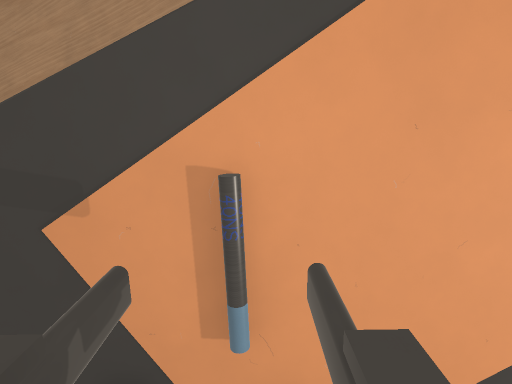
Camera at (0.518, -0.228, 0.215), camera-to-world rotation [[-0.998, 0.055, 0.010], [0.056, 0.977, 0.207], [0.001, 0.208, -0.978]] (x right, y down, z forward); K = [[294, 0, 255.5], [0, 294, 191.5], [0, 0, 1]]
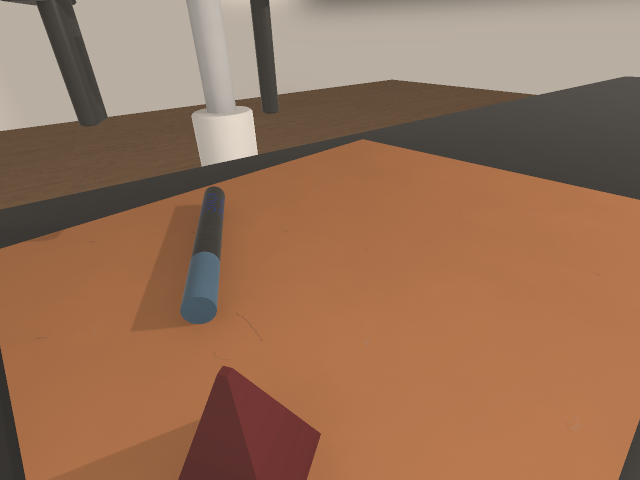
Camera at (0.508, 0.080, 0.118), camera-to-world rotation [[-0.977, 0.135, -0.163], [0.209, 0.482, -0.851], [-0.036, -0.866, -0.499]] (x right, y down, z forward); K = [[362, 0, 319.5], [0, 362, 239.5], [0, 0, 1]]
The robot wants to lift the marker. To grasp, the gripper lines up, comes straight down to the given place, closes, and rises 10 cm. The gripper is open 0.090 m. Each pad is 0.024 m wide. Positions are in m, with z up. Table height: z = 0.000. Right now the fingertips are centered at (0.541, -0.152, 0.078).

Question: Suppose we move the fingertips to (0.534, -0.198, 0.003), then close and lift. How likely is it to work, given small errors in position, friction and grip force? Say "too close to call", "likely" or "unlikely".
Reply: likely
